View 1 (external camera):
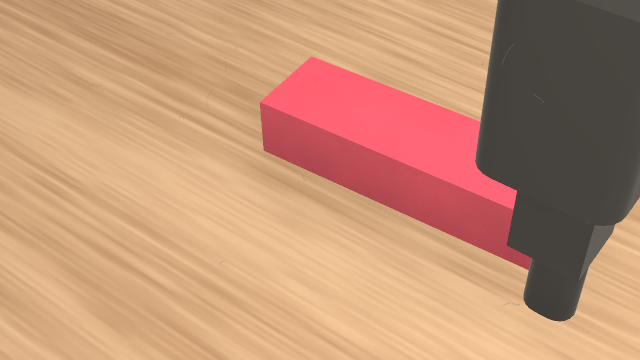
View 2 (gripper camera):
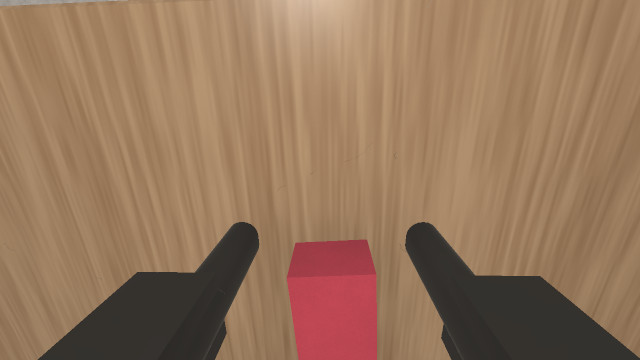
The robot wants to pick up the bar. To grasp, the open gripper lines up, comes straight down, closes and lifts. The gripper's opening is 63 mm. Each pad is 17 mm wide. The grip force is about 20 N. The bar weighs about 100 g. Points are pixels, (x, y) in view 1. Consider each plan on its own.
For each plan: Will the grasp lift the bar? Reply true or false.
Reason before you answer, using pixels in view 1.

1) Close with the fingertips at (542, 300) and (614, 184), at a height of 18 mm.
Way in: clear.
The fingers overlap it by 7 mm from their tips.
They only catch its edge, so the first finger pushes it aside.
Answer: false

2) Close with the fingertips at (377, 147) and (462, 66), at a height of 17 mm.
Way in: a finger hits the bar at (368, 128).
Answer: false

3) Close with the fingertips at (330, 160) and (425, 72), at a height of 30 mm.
Way in: clear.
Between the pads: nothing. They close 4 mm short of it.
Answer: false

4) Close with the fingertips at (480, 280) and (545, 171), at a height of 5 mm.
Way in: clear.
The fingers overlap it by 21 mm from their tips.
Width at the pads: 35 mm
Once gripped, the pads press on it about 5° from head-on.
Weight: about 100 g
Center of mass: (420, 158), 42 mm horizontally from the middle of where it's gripped
The pads can hold that.
Answer: true

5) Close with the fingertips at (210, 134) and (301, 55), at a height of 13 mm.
Way in: clear.
Between the pads: nothing. They close 6 mm to the side of it.
Answer: false
